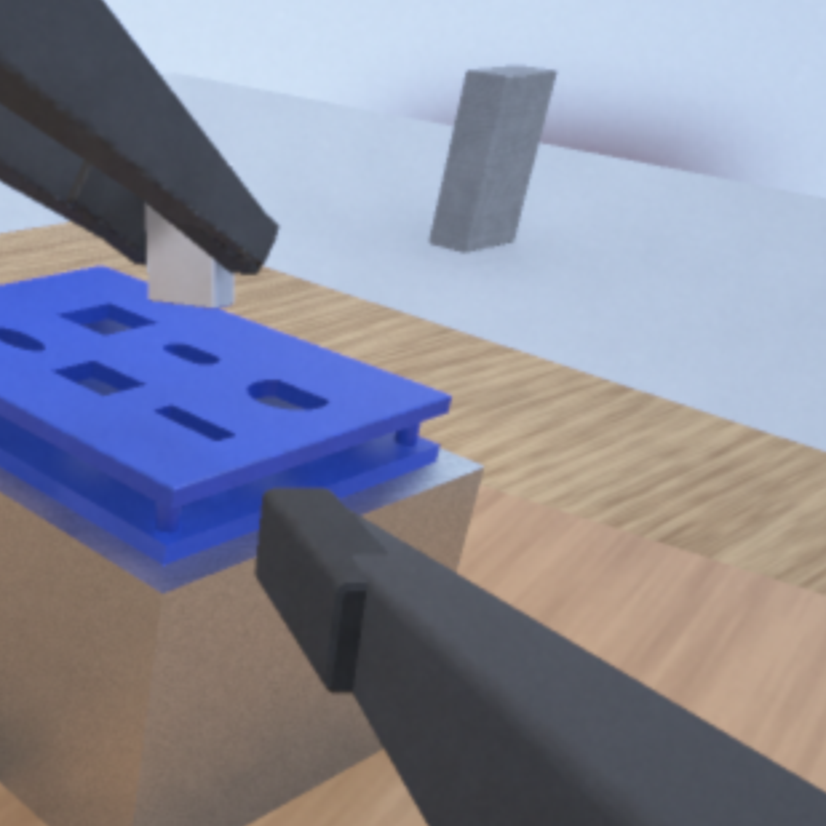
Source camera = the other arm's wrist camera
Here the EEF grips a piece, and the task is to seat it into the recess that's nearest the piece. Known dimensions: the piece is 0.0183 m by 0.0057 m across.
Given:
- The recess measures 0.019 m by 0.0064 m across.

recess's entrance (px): (193, 422)
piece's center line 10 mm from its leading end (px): (189, 250)
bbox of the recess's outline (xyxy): [150, 404, 238, 442]
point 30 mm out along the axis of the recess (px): (212, 281)
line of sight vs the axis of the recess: 67.3°
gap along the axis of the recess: 26.5 mm
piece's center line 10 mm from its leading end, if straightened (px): (196, 252)
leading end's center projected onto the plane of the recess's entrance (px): (174, 428)
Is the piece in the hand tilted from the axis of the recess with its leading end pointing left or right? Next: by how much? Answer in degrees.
right, 8.2°
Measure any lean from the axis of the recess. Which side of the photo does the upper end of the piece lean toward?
The left.
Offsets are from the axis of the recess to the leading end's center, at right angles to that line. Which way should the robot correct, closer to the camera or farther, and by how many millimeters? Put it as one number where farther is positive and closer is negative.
+4.1 mm
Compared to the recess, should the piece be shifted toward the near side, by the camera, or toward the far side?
Toward the far side, 4.1 mm.
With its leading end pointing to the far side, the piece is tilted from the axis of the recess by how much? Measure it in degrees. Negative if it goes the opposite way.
-6.5
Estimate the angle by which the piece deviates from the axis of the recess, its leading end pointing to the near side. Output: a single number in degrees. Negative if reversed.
6.5
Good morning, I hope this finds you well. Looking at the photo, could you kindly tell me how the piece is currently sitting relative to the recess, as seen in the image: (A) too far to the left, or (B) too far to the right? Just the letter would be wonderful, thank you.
A
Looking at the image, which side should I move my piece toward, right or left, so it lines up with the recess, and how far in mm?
Right, 3.8 mm
